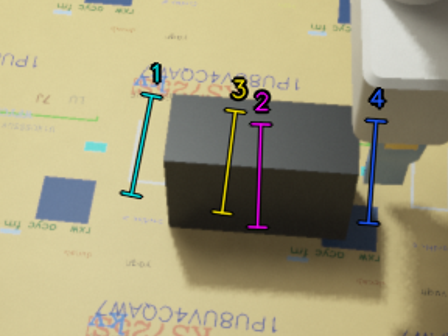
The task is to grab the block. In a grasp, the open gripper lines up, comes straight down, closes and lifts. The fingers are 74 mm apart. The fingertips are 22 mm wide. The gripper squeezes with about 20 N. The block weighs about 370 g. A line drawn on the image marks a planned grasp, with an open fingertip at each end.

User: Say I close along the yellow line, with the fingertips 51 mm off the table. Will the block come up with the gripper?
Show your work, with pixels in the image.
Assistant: Open fingertips: (222, 212) and (235, 111)
Way in: clear.
The fingers overlap it by 25 mm from their tips.
Width at the pads: 48 mm
Once gripped, the pads press on it head-on.
Weight: about 370 g
Center of mass: (261, 169), 19 mm horizontally from the middle of where it's gripped
The pads can hold that.
Answer: Yes.
